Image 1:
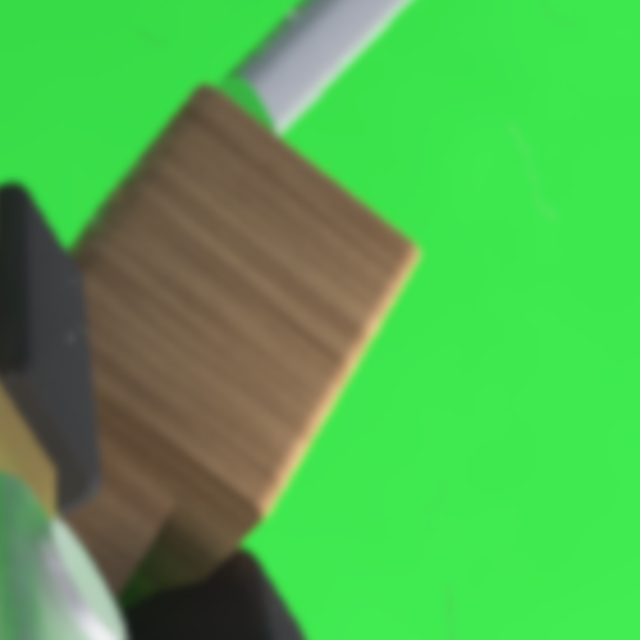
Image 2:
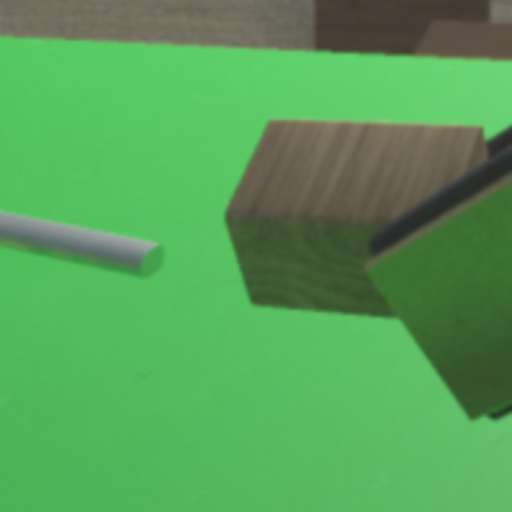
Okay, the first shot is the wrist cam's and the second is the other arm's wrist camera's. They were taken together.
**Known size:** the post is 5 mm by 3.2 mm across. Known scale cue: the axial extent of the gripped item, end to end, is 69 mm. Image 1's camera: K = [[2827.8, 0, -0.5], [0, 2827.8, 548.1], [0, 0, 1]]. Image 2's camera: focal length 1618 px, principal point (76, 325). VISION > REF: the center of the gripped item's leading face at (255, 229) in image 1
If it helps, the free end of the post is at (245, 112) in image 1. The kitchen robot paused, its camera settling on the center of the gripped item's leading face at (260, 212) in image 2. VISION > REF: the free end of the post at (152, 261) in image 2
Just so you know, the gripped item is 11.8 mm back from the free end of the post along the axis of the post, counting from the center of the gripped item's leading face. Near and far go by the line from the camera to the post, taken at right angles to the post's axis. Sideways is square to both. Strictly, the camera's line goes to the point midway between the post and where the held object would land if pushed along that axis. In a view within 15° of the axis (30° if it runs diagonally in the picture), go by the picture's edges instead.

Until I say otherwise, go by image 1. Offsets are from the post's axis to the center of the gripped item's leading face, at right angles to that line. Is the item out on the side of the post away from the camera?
No
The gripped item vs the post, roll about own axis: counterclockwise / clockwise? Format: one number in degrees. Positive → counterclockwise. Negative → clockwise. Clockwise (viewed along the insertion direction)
22
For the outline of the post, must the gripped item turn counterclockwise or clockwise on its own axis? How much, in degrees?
Clockwise, 22°
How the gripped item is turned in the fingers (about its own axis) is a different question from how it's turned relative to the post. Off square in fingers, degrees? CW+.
-23°
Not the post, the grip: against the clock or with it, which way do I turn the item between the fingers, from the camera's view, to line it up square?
with
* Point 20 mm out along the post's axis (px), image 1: (70, 288)
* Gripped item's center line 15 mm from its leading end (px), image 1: (148, 393)
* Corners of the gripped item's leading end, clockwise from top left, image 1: (205, 73), (428, 247), (302, 373), (92, 211)
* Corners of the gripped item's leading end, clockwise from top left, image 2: (269, 114), (295, 209), (250, 309), (220, 215)
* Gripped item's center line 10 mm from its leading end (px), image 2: (349, 217)
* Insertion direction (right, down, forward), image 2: [-0.83, -0.20, 0.52]
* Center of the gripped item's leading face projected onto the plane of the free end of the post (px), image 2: (164, 194)
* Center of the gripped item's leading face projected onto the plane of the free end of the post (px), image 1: (353, 124)
